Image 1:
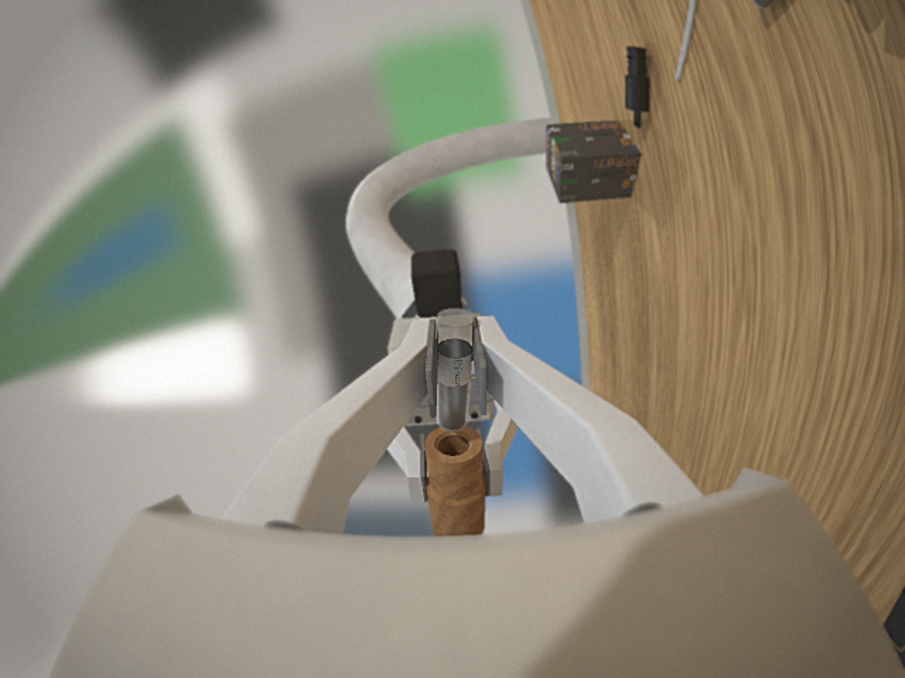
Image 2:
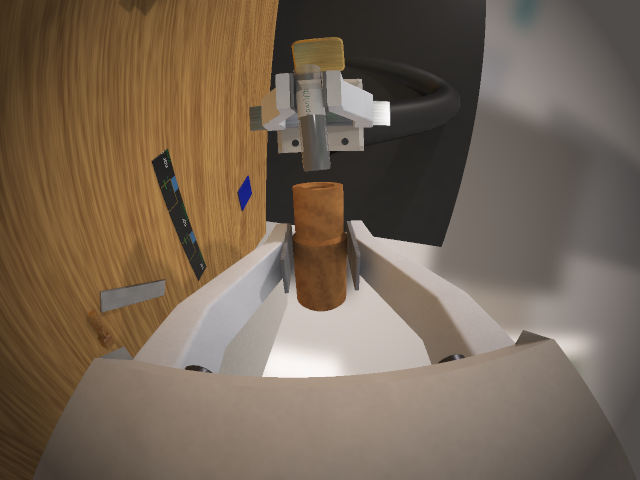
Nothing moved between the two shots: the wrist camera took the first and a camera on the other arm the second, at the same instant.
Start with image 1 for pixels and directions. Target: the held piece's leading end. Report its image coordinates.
(452, 423)
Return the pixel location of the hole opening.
(453, 442)
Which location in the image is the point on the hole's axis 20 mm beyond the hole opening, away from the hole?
(450, 396)
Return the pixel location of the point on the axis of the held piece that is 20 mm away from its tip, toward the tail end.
(453, 378)
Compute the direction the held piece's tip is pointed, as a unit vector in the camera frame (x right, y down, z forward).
[-0.03, 0.85, 0.53]
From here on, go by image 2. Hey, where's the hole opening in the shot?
(317, 185)
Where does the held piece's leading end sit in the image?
(317, 170)
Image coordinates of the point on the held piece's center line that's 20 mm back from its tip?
(312, 119)
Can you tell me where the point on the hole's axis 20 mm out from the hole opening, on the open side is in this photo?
(316, 135)
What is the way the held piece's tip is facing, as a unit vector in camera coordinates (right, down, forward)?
[0.10, 0.96, 0.25]
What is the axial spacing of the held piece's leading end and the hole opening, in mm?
6.5
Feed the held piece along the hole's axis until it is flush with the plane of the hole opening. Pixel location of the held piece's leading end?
(317, 186)
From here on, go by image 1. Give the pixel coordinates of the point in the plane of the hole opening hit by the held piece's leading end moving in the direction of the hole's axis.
(452, 437)
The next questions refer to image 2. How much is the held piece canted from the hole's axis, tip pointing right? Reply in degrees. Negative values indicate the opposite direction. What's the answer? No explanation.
4
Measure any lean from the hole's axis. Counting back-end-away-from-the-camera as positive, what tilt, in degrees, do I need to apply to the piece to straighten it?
-6 degrees
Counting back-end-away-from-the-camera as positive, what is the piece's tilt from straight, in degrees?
6 degrees
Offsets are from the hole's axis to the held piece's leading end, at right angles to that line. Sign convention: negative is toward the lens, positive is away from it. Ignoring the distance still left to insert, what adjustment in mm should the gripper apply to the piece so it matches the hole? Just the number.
3.0
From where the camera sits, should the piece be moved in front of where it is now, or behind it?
behind
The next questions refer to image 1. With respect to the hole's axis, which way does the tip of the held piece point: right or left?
left
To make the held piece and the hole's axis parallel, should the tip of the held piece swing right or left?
right
